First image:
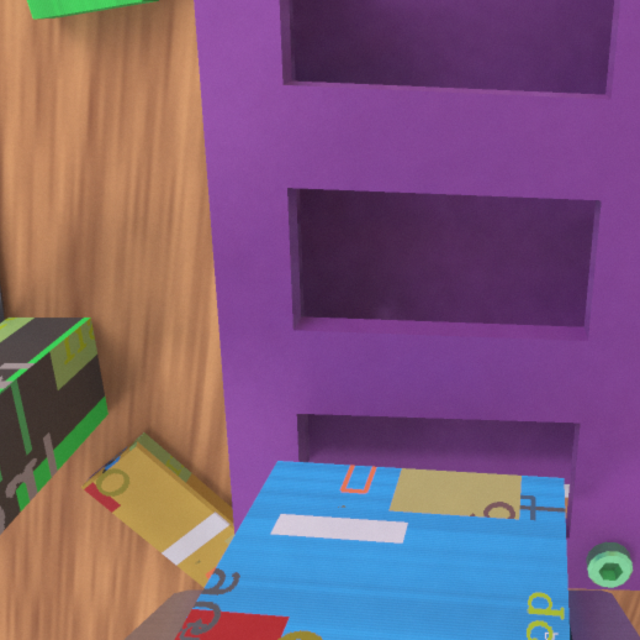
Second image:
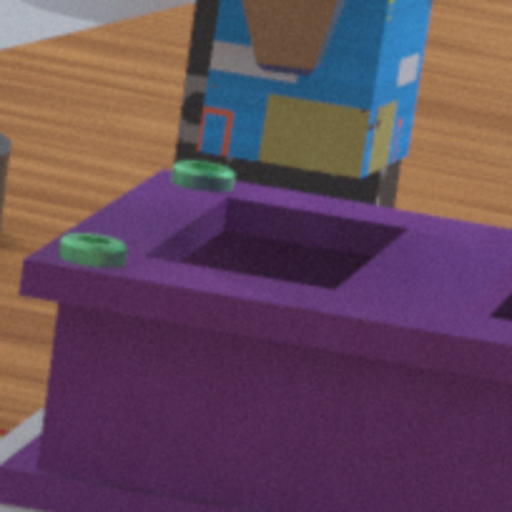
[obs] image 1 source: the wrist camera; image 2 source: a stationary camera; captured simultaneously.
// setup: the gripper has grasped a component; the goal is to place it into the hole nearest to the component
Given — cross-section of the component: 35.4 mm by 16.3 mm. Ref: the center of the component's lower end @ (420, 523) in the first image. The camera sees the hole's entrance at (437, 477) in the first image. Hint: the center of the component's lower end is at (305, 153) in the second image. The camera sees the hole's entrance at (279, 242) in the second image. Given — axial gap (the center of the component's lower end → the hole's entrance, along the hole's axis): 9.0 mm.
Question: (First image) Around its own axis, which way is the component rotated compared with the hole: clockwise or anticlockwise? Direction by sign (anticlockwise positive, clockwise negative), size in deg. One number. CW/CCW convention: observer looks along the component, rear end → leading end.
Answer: 3
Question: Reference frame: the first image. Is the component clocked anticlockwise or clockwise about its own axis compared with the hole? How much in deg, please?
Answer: 3° anticlockwise
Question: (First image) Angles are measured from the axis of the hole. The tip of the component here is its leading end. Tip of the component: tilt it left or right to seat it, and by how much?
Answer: Left by 5°
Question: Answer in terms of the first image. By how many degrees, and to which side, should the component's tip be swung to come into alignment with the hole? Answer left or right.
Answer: 5 degrees, left
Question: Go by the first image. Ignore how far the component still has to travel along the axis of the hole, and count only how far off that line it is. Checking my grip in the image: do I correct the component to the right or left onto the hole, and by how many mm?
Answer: Right, 1.6 mm
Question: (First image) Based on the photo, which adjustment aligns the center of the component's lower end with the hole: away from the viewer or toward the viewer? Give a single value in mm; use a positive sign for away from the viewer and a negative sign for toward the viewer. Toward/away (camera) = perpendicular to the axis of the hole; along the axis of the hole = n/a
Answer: 1.0
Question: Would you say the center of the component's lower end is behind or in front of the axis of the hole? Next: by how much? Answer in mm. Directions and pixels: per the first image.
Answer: 1.0 mm in front
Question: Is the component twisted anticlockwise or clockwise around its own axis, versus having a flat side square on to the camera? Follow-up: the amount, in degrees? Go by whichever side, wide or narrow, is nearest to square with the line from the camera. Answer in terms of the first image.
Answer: 13° anticlockwise
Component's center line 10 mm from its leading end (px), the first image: (402, 596)
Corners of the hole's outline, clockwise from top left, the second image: (142, 256), (227, 196), (409, 228), (335, 290)
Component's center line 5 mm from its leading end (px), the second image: (312, 104)
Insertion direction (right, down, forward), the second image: [-0.13, 0.96, 0.25]
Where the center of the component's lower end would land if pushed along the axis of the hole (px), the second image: (292, 241)
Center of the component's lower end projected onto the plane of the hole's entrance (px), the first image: (426, 471)
